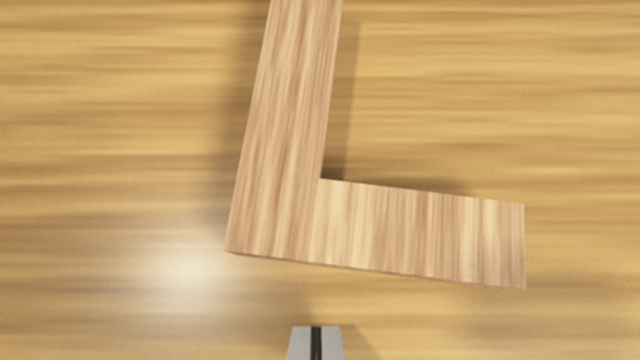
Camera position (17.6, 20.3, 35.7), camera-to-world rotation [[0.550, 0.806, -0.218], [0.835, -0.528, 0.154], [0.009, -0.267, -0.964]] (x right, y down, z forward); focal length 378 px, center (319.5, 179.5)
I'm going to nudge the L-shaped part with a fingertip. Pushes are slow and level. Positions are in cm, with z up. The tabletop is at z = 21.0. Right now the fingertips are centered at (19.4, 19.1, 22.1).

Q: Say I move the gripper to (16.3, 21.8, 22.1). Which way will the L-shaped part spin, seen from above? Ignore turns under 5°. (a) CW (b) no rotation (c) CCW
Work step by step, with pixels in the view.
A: The push goes from (316, 350) to (331, 228).
In the view, it goes mostly up.
The center of mass is at (336, 164).
The push's line passes through the center of mass.
Pushing up, through the center of mass, slides it with almost no turn.
Answer: b
